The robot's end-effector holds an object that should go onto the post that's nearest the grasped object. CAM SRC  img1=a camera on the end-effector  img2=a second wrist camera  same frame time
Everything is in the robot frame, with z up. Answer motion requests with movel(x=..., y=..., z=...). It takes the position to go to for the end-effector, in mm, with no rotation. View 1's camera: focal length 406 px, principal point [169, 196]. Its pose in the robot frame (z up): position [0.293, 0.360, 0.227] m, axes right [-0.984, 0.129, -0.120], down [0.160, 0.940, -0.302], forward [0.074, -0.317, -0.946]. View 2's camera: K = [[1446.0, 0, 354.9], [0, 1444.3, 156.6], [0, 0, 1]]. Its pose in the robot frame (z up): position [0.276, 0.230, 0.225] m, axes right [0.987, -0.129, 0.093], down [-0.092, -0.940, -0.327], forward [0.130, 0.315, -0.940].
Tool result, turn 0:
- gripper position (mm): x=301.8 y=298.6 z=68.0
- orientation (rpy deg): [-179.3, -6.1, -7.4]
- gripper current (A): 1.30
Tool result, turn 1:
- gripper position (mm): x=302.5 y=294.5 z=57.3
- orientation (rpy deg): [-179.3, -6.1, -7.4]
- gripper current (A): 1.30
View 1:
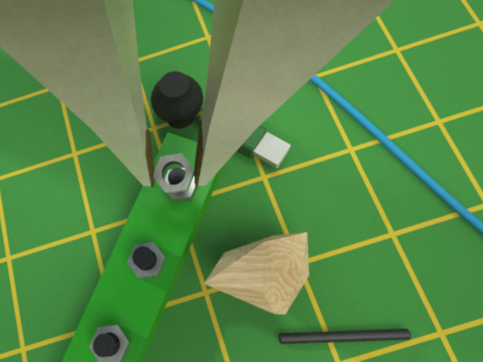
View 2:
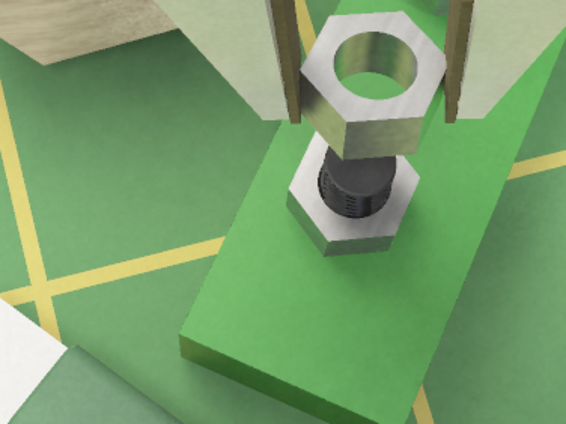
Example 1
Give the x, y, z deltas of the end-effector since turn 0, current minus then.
x=0.7 y=-4.1 z=-10.7
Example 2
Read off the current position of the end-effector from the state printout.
x=302.5 y=294.5 z=57.3
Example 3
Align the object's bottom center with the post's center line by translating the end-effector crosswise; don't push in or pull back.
movel(x=302.1, y=291.0, z=57.3)
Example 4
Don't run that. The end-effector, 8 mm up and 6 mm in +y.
movel(x=302.5, y=300.5, z=65.3)
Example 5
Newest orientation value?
[-179.3, -6.1, -7.4]
